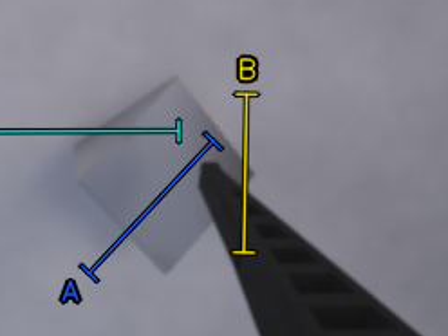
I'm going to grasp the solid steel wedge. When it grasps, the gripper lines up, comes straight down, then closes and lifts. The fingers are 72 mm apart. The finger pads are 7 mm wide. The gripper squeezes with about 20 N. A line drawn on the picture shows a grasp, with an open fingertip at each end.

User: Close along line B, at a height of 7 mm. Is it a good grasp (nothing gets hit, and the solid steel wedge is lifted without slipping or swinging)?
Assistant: No.
